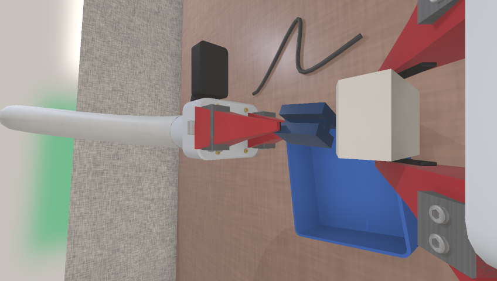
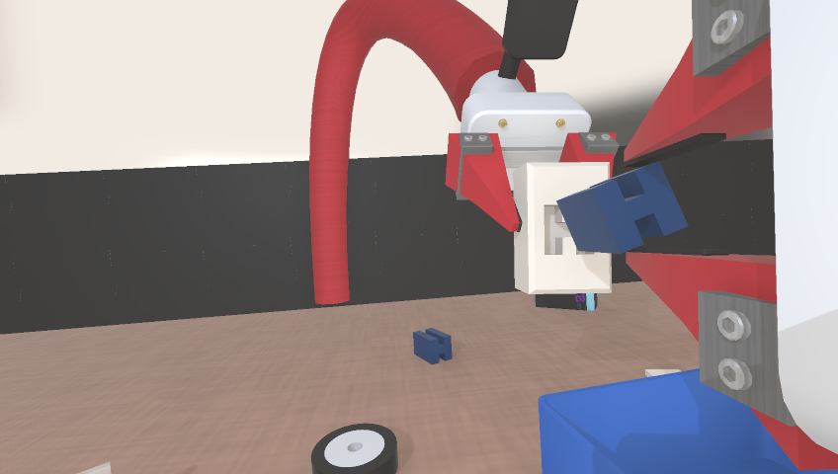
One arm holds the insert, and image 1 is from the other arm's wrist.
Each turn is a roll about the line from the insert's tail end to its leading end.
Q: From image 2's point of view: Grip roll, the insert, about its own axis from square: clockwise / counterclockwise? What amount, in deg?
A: counterclockwise, 22 degrees
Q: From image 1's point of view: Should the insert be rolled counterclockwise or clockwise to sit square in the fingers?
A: counterclockwise
